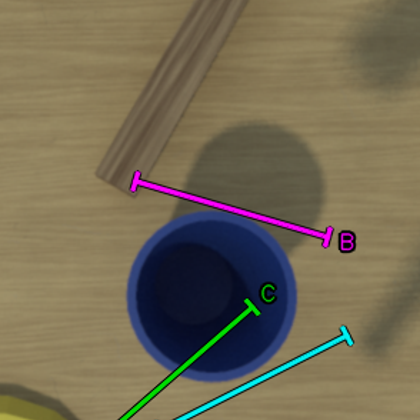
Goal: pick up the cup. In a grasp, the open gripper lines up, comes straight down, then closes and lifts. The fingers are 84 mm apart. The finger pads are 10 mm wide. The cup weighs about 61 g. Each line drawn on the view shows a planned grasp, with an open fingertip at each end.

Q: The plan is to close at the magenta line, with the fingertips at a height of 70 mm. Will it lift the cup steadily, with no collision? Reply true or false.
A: false
